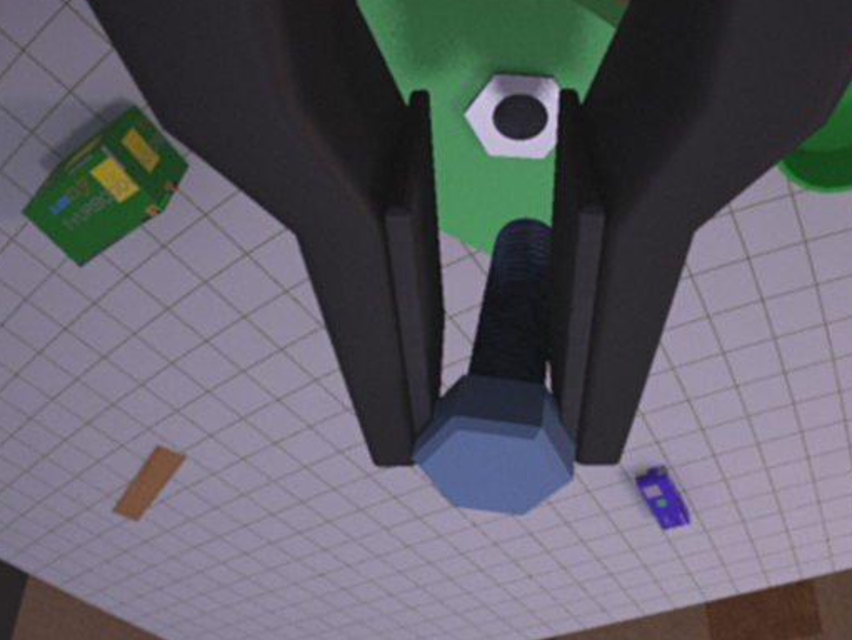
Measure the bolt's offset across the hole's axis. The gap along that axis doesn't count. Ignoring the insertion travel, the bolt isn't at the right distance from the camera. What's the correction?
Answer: Bring it closer to the camera.
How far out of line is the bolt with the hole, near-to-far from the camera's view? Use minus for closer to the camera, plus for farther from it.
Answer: +2.0 mm
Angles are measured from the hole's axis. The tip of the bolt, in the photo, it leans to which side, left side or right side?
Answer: right
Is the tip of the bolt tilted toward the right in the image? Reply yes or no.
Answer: yes
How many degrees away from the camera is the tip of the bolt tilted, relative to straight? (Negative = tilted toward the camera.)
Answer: 2.6°
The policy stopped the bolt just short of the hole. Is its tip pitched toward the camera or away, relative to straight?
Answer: Its tip is pitched away from the camera.
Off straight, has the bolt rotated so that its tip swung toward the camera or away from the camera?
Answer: Away from the camera
